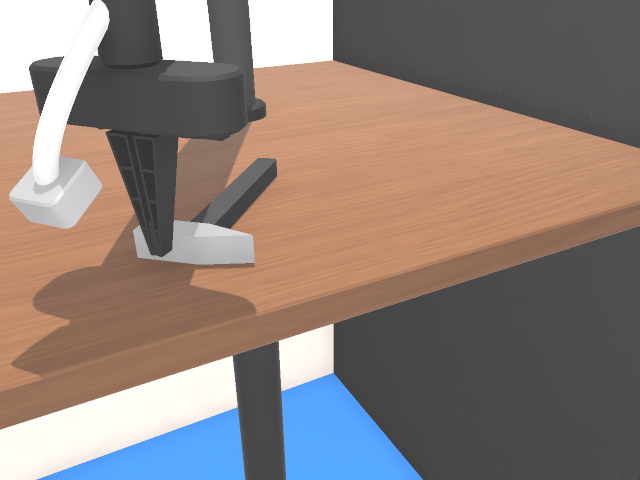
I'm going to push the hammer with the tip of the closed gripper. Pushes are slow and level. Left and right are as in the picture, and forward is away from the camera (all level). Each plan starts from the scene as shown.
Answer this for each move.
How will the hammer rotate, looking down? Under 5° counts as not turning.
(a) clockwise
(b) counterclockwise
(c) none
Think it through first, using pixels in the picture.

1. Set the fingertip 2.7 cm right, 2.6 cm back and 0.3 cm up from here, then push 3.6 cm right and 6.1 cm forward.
Center of mass: (193, 236)
Path: (189, 264) to (247, 228)
Looking along the push, its line passes 4.2 cm right of the center of mass.
Pushing on the right turns it counterclockwise.
Answer: b

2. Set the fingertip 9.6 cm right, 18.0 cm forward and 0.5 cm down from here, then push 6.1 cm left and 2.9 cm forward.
Center of mass: (193, 236)
Path: (294, 176) to (241, 167)
Looking along the push, its line passes 16.2 cm right of the center of mass.
Pushing on the right turns it counterclockwise.
Answer: b

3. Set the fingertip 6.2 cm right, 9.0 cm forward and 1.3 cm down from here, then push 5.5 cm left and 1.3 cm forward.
Center of mass: (193, 236)
Path: (254, 218) to (198, 213)
Looking along the push, its line passes 6.1 cm right of the center of mass.
Pushing on the right turns it counterclockwise.
Answer: b

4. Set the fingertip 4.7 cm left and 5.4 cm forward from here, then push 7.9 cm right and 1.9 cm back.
Center of mass: (193, 236)
Path: (122, 223) to (210, 232)
The line of the push goes through the center of mass.
That leaves almost no lever to turn it.
Answer: c

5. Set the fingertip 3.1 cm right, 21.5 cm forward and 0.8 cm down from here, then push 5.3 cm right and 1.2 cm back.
Center of mass: (193, 236)
Path: (238, 168) to (285, 172)
Looking along the push, its line passes 17.5 cm left of the center of mass.
Pushing on the left turns it clockwise.
Answer: a

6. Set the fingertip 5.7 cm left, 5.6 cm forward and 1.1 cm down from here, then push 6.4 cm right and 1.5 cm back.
Center of mass: (193, 236)
Path: (114, 233) to (184, 241)
The line of the push goes through the center of mass.
That leaves almost no lever to turn it.
Answer: c

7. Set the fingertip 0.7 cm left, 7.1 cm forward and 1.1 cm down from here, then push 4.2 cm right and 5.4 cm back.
Center of mass: (193, 236)
Path: (175, 226) to (212, 253)
Looking along the push, its line passes 0.2 cm left of the center of mass.
The fingertip meets that side 38° from head-on, so it slides along it, and the force ends up left of the center of mass.
That turns it clockwise.
Answer: a

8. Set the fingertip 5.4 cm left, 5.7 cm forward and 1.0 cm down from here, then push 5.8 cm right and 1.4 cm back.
Center of mass: (193, 236)
Path: (117, 232) to (180, 238)
Looking along the push, its line passes 0.1 cm left of the center of mass.
That leaves almost no lever to turn it.
Answer: c
